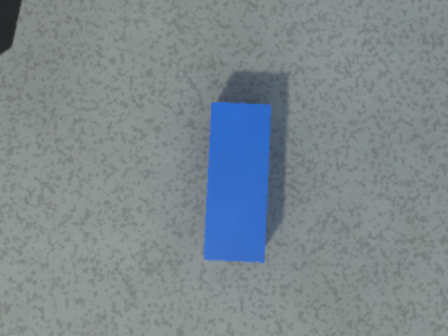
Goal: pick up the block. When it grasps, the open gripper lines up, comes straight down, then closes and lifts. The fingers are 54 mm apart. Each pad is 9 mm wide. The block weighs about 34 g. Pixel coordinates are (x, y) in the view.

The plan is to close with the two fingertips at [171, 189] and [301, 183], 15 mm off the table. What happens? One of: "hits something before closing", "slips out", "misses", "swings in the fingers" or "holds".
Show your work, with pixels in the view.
Way in: clear.
The fingers overlap it by 10 mm from their tips.
Width at the pads: 24 mm
Once gripped, the pads press on it about 5° from head-on.
Weight: about 34 g
Center of mass: [238, 179], 3 mm horizontally from the middle of where it's gripped
The pads can hold that.
Answer: holds
